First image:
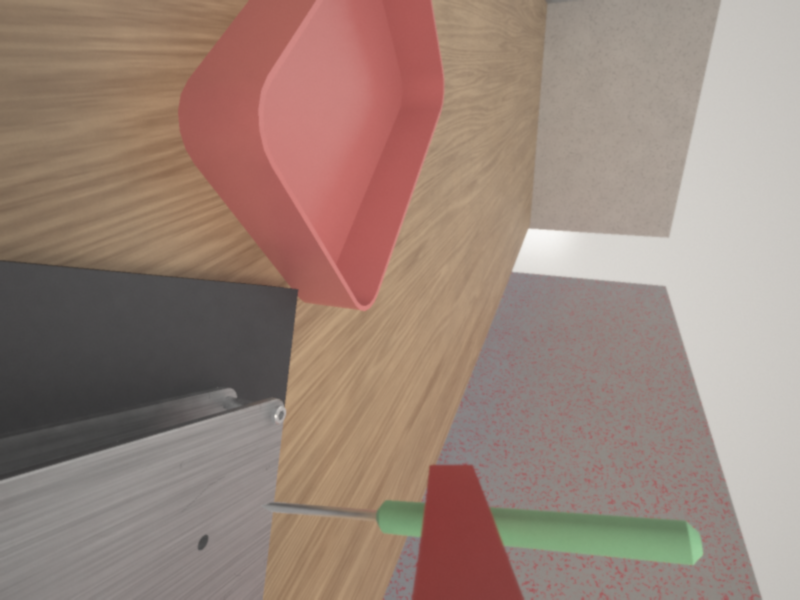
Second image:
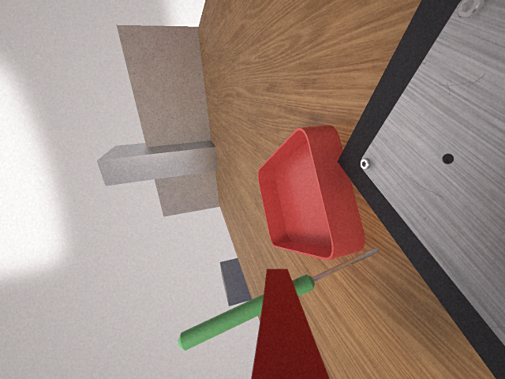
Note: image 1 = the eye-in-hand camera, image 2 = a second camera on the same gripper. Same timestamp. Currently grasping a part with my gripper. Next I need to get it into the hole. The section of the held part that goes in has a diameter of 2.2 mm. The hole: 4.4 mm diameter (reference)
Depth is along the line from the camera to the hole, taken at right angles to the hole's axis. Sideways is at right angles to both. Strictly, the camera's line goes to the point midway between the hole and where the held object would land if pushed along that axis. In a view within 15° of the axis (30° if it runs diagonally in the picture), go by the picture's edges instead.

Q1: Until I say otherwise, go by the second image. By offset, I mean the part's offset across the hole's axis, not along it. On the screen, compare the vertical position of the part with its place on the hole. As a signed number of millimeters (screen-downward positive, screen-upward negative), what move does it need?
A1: -29.6 mm

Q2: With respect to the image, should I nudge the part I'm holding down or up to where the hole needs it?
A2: up

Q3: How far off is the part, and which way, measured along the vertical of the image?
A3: 29.6 mm toward the bottom

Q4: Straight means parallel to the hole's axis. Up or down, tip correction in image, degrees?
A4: Down 10.7°

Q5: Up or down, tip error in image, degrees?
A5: Up 10.7°

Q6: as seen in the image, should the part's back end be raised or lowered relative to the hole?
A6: it should be raised.

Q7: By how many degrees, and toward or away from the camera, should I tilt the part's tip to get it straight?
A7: 9.9 degrees, away from the camera.

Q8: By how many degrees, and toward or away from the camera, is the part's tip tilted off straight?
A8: 9.9 degrees, toward the camera.

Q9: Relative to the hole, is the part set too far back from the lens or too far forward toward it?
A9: Too far back from the lens, 16.7 mm.
